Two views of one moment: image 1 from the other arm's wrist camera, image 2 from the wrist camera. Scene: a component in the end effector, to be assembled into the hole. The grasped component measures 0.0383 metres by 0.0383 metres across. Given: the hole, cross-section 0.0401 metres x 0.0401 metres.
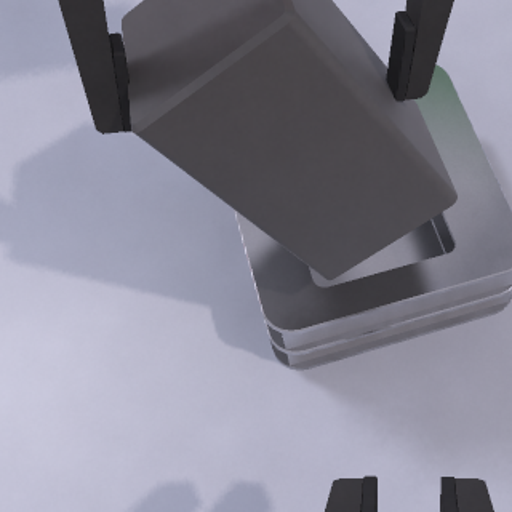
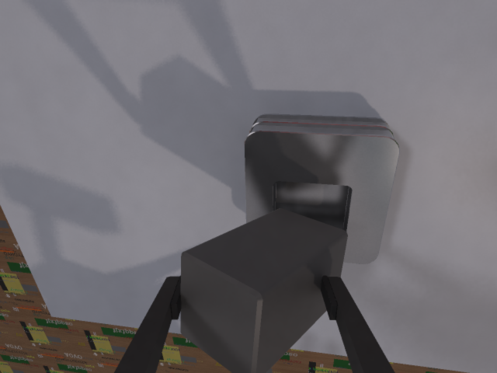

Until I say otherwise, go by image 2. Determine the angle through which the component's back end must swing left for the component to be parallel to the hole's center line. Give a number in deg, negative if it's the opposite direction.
-28.6

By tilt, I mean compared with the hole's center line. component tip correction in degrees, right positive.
-28.6

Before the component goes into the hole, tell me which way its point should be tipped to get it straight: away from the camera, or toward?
Toward

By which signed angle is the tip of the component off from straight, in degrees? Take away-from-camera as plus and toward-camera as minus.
+13.8°

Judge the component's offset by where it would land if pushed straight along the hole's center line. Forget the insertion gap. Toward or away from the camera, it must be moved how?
Toward the camera

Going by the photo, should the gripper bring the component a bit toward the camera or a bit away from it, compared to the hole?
A bit toward the camera, 8.0 mm.
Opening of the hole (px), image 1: (366, 209)
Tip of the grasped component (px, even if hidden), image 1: (374, 190)
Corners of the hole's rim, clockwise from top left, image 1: (278, 170), (411, 136), (459, 250), (316, 290)
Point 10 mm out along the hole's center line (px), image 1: (366, 189)
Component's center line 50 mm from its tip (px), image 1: (247, 65)
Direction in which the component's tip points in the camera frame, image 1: [0.50, 0.44, 0.74]
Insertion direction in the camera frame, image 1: [-0.02, 0.47, 0.88]
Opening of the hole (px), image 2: (309, 216)
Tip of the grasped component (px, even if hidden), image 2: (307, 253)
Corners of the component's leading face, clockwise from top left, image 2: (280, 209), (346, 232), (335, 299), (274, 270)
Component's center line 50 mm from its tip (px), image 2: (242, 298)
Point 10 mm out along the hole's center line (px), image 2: (309, 227)
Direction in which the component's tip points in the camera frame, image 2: [0.63, -0.21, 0.75]
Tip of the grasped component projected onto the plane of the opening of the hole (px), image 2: (308, 228)
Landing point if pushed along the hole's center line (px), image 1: (374, 233)

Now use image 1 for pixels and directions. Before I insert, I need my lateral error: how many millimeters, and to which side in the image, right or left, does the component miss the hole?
2.1 mm, right
